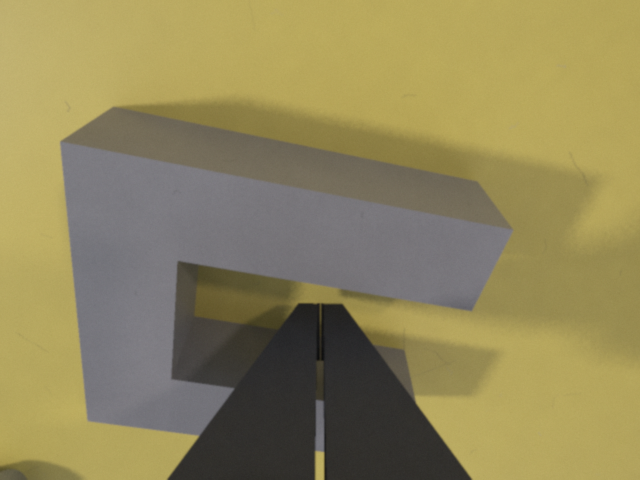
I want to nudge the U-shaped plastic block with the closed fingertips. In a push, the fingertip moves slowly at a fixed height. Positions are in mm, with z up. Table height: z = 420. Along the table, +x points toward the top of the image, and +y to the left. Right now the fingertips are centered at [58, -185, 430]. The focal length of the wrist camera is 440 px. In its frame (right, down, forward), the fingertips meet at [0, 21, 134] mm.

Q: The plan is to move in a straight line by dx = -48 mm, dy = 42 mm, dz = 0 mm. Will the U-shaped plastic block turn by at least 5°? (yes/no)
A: yes
